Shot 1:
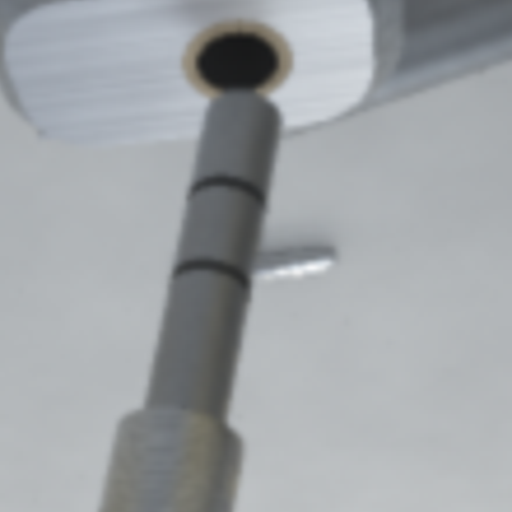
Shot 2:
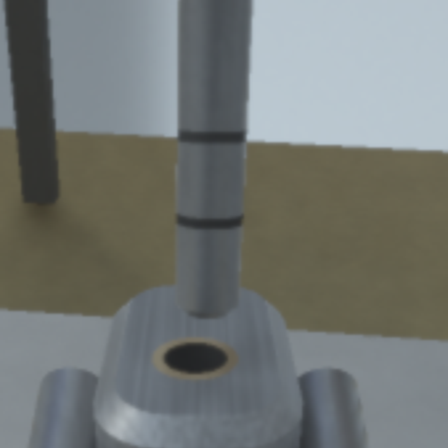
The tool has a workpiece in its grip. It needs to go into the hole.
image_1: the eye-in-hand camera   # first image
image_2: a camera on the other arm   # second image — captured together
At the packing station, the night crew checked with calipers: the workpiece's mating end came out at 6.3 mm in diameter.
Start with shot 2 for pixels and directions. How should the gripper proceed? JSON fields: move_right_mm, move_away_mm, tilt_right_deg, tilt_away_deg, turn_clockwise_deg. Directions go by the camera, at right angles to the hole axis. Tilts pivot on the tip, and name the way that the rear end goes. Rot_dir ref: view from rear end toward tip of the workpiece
{"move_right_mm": -1.2, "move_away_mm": 1.0, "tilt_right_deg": -1, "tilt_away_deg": -7, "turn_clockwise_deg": 0}
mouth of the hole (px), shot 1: (237, 63)
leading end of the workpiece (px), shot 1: (245, 109)
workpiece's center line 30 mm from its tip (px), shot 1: (180, 440)
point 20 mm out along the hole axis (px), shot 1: (229, 269)
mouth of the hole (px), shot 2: (195, 357)
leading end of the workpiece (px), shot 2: (207, 311)
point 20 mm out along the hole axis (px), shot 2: (195, 169)
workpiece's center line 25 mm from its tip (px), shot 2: (214, 36)
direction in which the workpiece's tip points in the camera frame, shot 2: [-0.01, 0.90, 0.43]
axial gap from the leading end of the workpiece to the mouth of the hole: 5.9 mm
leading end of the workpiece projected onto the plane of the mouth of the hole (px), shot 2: (206, 362)
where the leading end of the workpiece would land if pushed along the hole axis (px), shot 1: (247, 50)
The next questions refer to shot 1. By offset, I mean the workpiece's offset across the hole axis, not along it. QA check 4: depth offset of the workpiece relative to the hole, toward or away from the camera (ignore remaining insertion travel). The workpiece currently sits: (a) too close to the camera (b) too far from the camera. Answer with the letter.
a
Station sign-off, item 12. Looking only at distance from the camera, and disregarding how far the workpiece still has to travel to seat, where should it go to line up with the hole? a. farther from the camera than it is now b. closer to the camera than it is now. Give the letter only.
a
